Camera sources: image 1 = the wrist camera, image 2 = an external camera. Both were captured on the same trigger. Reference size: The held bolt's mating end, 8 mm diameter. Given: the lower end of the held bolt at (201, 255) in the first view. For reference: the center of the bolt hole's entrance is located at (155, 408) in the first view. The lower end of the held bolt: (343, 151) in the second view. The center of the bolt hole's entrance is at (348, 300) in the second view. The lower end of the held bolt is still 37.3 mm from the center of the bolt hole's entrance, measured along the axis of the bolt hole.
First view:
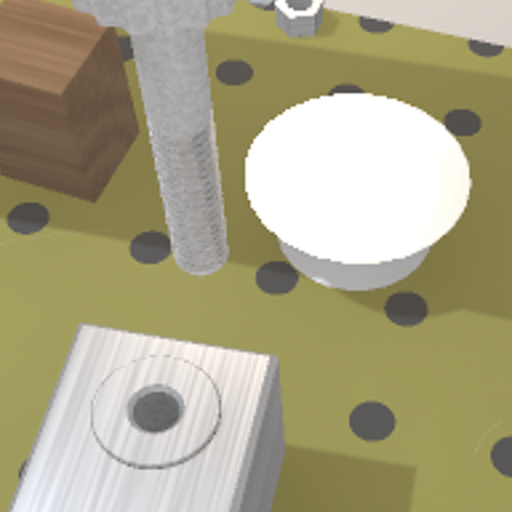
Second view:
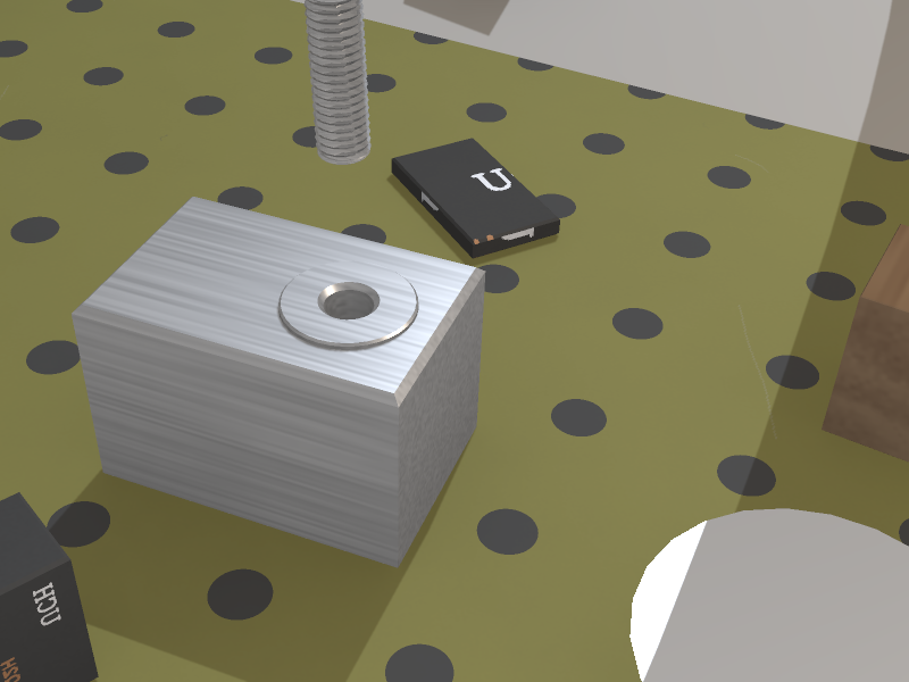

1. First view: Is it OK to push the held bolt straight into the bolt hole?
No. Swing the held bolt's tail end 2.1° to the far side, pivoting on its lower end. Move the held bolt 0.0133 m left. Then slide it straight in.
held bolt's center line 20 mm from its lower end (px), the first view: (184, 146)
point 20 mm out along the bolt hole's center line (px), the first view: (133, 344)
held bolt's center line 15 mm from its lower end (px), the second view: (337, 57)
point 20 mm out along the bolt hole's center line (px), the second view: (346, 202)
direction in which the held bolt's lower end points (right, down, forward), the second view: [0.01, 0.77, 0.64]
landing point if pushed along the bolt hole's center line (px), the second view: (349, 349)
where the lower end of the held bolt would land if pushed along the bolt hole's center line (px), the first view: (226, 394)
